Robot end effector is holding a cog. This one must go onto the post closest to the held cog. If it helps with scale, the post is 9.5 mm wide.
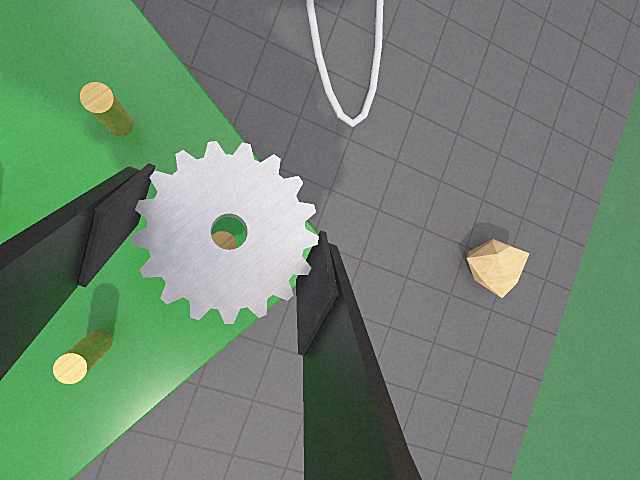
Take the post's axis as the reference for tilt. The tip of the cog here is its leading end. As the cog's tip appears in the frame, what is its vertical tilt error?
Tip tilted down

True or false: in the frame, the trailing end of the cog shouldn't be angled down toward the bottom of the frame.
False

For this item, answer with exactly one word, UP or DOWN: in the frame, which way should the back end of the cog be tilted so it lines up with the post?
DOWN

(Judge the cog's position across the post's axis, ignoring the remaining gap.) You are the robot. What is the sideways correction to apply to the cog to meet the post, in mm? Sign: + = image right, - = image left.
-2 mm

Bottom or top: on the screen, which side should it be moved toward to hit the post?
bottom
